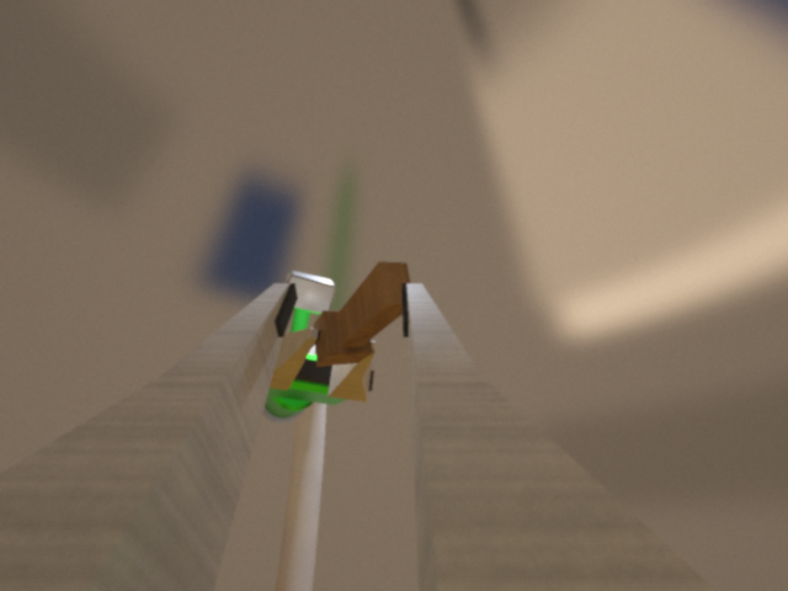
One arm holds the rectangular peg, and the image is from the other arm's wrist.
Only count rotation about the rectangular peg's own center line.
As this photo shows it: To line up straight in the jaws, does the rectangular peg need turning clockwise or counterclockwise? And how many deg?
14.8° clockwise
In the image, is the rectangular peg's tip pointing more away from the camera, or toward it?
toward
